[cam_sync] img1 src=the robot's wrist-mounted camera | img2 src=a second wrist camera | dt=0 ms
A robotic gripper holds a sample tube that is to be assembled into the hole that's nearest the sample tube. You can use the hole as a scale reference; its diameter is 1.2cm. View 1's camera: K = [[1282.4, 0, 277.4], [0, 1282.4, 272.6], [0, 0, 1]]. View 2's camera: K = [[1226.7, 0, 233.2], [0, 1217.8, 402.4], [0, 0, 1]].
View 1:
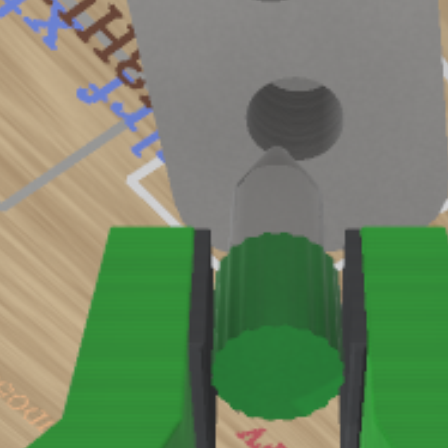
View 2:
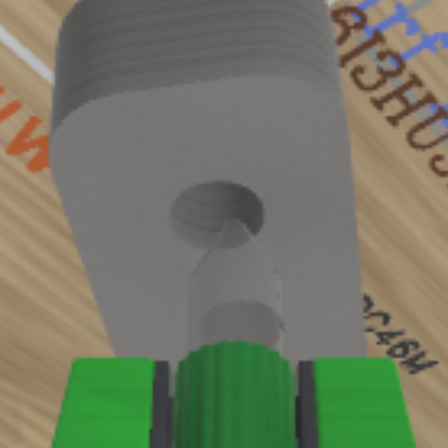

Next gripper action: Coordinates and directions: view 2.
Tilt the sample tube's rear end 2° right, pivoting on its tip. Shift the sample tube 2 mm left and 2 mm to the far side. Then push it straight in.
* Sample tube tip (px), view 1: (276, 155)
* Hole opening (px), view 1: (294, 119)
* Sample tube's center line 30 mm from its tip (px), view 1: (277, 321)
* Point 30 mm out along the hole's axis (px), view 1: (286, 275)
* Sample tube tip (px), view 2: (235, 227)
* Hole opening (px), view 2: (216, 216)
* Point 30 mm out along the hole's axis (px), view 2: (225, 410)
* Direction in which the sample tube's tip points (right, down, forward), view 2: [0.00, -0.80, 0.61]
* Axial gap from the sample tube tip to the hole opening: 4 mm
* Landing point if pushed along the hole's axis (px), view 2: (233, 202)
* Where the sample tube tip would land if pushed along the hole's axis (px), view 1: (278, 135)
